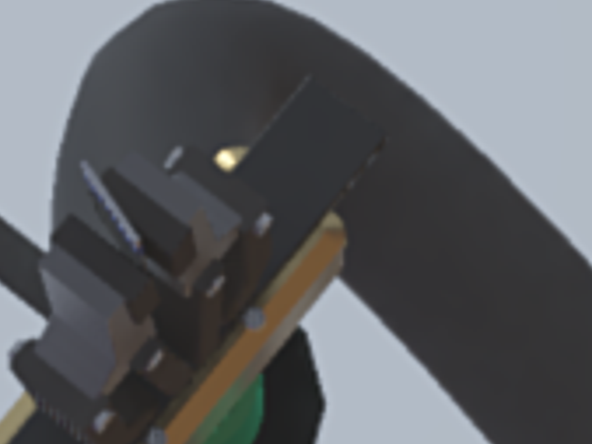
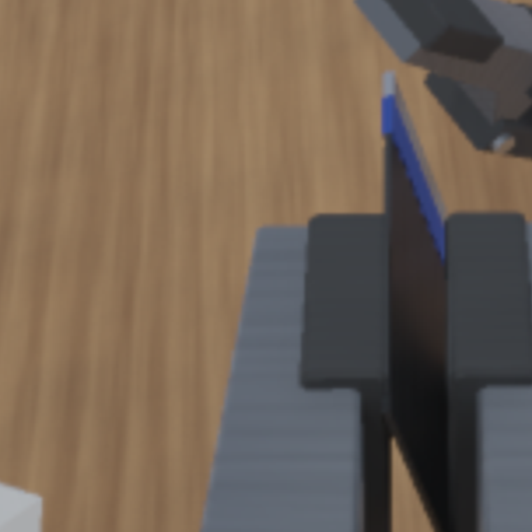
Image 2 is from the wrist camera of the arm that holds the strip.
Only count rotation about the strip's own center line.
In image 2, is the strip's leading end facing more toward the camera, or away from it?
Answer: away

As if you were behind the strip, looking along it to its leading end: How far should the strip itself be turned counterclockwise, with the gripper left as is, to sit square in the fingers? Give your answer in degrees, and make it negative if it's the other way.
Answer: -17

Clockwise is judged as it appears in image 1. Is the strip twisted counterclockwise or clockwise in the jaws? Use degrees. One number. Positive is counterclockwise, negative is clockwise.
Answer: -17
